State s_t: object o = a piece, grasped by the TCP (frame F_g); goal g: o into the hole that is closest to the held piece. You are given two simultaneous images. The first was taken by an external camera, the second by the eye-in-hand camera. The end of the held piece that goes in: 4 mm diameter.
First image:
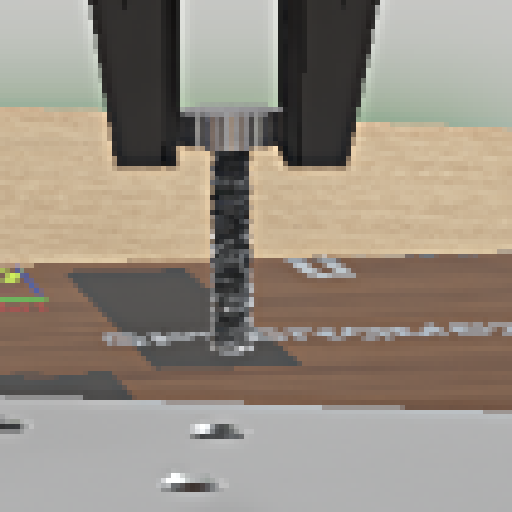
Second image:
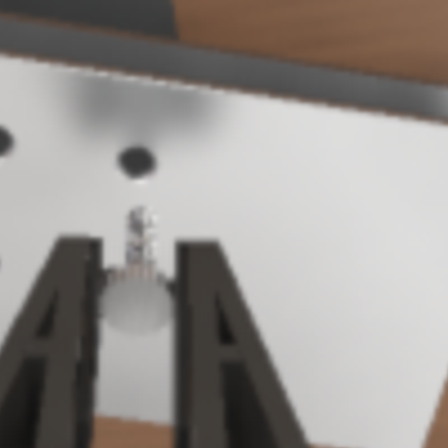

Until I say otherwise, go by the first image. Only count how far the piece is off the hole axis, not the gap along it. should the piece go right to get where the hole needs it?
no
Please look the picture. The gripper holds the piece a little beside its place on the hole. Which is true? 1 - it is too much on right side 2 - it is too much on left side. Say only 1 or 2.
1
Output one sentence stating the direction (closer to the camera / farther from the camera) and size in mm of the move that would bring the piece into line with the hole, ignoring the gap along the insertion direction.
Move it 3.6 mm farther from the camera.
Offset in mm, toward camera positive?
3.6 mm
